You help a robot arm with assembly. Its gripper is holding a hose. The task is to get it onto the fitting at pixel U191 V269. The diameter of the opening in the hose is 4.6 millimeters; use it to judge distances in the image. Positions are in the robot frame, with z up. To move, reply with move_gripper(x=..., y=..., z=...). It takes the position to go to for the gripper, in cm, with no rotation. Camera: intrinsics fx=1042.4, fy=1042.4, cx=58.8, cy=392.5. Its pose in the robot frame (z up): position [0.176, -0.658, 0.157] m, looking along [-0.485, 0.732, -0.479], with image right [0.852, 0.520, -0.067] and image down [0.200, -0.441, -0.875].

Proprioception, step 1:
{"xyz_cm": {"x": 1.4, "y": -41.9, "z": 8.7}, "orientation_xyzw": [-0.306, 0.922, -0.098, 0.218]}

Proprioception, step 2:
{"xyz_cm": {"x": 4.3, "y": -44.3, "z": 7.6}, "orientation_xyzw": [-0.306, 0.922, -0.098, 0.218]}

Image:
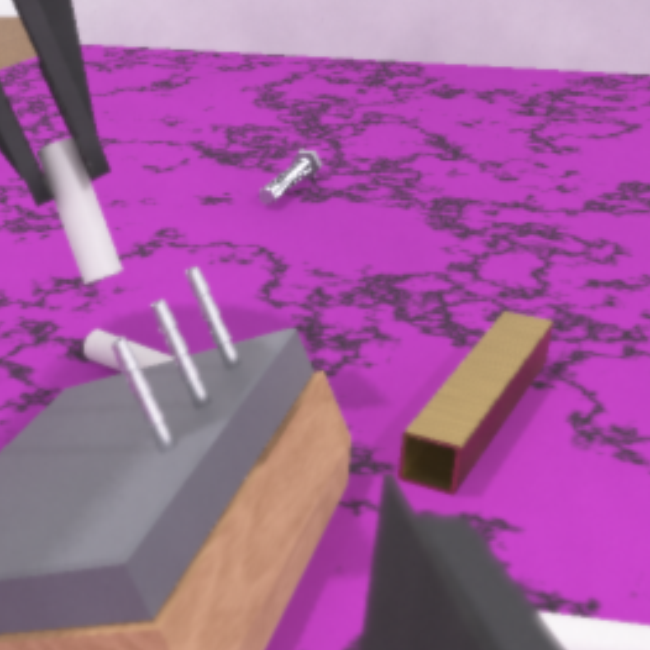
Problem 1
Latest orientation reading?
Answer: [-0.306, 0.922, -0.098, 0.218]
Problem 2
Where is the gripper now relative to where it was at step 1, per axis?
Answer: {"x": 2.9, "y": -2.4, "z": -1.1}
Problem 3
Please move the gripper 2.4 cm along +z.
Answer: move_gripper(x=4.3, y=-44.3, z=10.0)
